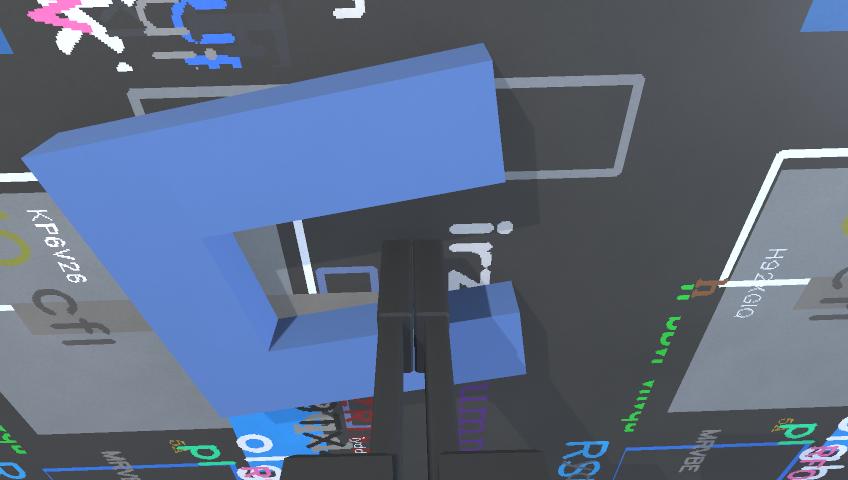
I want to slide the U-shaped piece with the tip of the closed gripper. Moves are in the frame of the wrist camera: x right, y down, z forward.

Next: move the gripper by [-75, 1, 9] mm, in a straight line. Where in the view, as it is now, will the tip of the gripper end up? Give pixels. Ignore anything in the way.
[128, 270]

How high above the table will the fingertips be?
-1 mm

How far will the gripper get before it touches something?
About 36 mm

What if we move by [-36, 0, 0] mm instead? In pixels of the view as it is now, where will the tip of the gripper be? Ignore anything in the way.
[264, 268]
